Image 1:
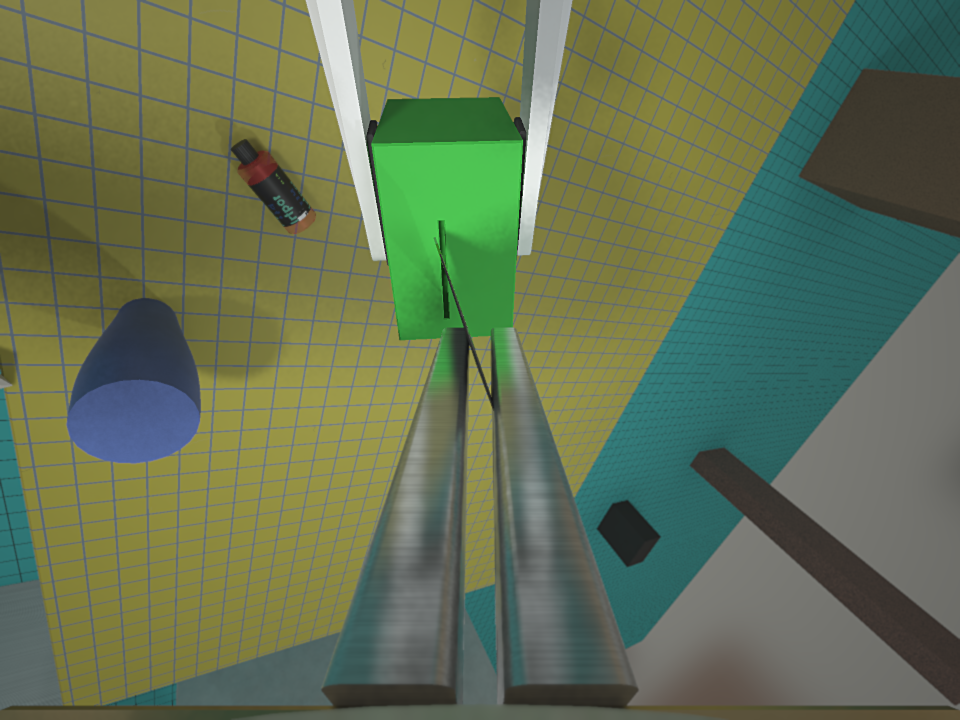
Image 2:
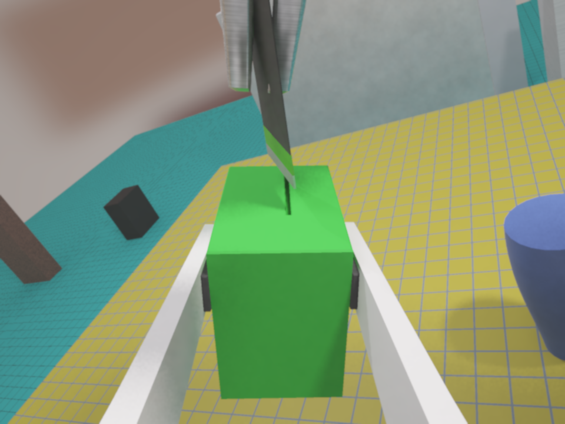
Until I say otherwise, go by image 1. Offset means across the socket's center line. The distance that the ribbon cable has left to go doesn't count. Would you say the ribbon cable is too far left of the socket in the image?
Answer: No

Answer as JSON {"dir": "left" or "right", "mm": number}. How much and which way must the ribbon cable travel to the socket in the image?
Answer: {"dir": "left", "mm": 2.1}

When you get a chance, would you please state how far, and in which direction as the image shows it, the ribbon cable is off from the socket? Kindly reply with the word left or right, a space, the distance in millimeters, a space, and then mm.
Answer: right 2.1 mm

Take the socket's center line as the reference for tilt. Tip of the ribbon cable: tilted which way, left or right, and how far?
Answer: 7° to the left

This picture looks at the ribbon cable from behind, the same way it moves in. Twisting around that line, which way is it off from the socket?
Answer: Counterclockwise.

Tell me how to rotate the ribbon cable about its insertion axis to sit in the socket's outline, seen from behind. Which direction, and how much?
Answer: Clockwise, 15 degrees

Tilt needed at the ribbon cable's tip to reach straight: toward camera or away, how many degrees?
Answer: Toward, 2°

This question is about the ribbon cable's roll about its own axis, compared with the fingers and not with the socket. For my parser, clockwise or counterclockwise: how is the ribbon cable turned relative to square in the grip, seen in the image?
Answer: counterclockwise
